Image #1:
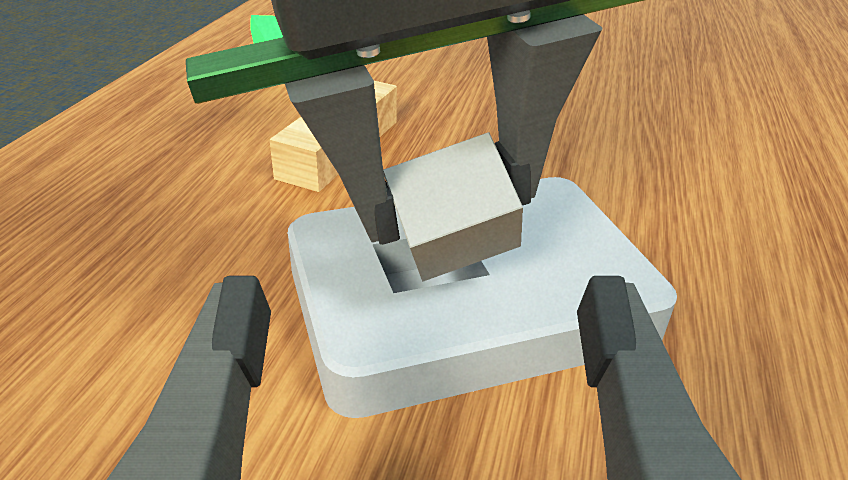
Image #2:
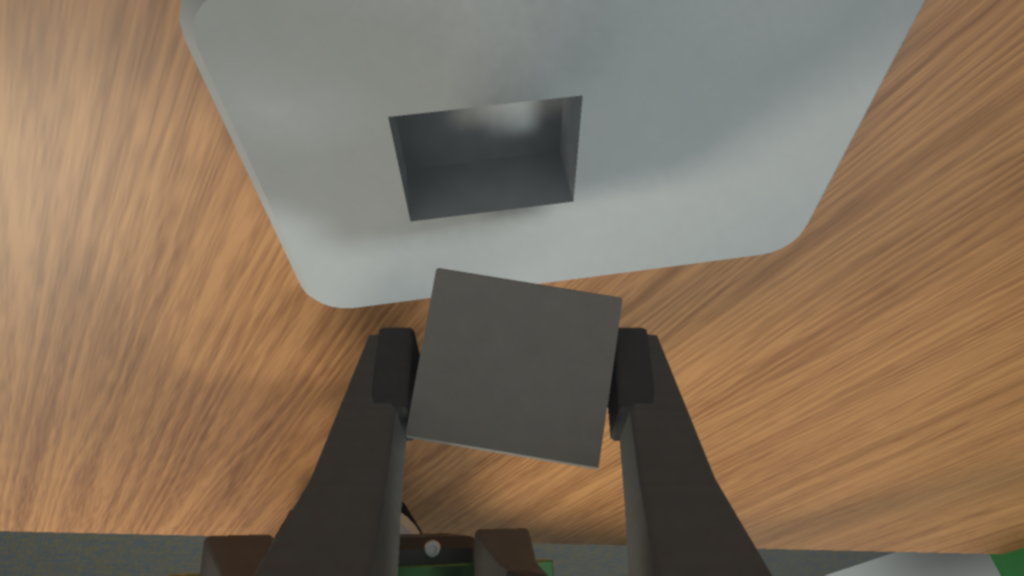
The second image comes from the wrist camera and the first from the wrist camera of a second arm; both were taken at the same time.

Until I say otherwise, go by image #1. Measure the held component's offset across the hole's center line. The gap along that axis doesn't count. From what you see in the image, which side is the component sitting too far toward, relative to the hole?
The right
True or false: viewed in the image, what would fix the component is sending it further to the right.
False
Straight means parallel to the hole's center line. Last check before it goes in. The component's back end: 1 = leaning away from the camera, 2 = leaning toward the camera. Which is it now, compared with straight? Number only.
2
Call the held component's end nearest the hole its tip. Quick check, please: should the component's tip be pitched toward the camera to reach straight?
Yes
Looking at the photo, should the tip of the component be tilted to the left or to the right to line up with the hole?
To the left.
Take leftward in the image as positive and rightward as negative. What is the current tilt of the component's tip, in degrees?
-7°
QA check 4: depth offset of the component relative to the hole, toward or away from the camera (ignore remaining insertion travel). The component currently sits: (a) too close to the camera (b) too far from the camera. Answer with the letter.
a
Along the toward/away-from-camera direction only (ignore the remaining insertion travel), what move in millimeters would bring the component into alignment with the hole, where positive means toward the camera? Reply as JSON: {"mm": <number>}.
{"mm": -10.2}
